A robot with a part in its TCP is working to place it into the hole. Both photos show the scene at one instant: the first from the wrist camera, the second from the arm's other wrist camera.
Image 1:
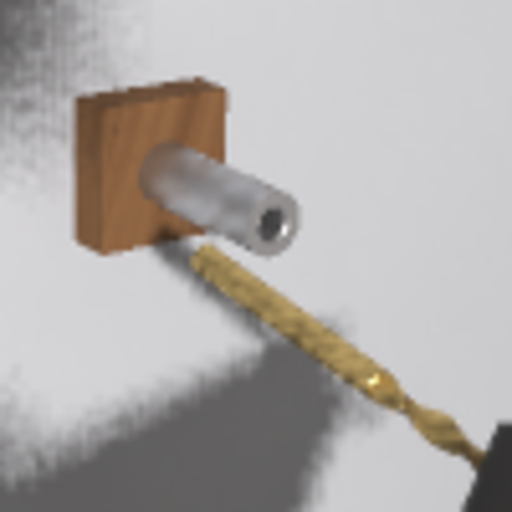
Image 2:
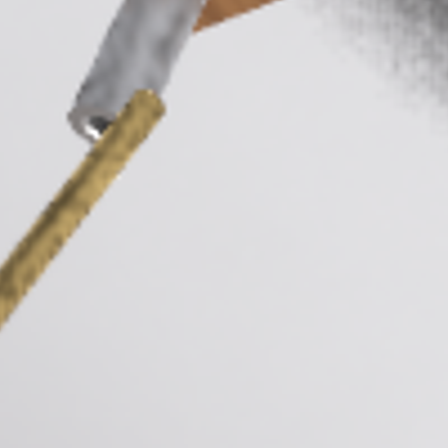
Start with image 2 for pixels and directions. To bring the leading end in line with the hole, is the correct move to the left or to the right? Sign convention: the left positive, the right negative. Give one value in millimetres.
2.9
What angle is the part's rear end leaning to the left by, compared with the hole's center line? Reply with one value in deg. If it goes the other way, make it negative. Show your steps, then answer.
Leading end at (152, 100)
20 mm back along its center line: (24, 266)
If it were straight, that would be at (61, 290)
The difference has a component of 44.0 px to the left
At about 11.68 px/mm, that's 44.0 / 11.68 = 3.8 mm
Its rear end leans asin(3.8 / 20) = 11° that way, so its leading end points to the right
Answer: 11
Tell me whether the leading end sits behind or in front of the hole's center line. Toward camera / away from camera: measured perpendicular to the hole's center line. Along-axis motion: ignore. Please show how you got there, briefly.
Image 2: leading end at (152, 100), hole at (102, 129)
Image 1: leading end at (202, 256), hole at (273, 224)
Let g be the gap along the axis, d the offset away from image 2's camera, and s the offset to the right in image 2
s ≈ 2.9 mm
In image 2 it looks -4.0 mm out along the axis: 0.88 g + 0.47 d = -4.0
In image 1 it looks 6.1 mm across the axis (down is positive): -0.83 d - 0.55 s = 6.1
Solving: g = 0.4 mm, d = -9.3 mm
Answer: in front
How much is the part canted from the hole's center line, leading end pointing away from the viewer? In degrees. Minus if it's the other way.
1
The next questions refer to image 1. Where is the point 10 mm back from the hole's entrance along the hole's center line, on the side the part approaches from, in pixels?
(334, 254)
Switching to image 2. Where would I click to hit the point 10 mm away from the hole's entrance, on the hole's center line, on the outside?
(60, 217)
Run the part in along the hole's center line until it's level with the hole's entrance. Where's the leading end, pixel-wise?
(153, 96)
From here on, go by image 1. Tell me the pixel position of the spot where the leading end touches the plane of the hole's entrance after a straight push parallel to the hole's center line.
(199, 255)
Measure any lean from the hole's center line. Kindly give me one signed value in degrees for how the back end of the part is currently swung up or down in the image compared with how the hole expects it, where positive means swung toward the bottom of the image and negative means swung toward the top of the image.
+7°
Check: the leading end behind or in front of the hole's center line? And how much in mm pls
in front, 7.4 mm
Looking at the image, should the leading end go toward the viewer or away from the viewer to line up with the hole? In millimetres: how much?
away, 7.4 mm
